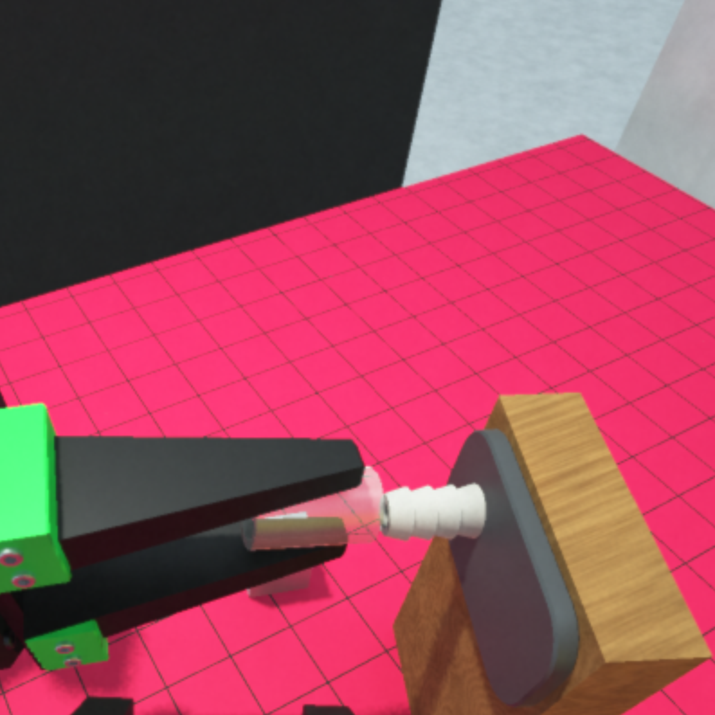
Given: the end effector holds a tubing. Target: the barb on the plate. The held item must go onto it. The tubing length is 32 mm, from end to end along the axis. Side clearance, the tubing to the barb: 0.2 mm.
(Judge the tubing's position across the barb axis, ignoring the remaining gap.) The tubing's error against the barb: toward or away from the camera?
Toward
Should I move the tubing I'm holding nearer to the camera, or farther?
I should move it farther.
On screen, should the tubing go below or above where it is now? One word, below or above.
below
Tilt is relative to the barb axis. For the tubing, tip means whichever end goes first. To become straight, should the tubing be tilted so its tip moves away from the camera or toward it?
It should be tilted so its tip moves toward the camera.
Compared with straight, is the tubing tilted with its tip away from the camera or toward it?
It's tilted with its tip away from the camera.
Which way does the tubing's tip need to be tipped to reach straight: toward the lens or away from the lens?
Toward the lens, by 10.0°.
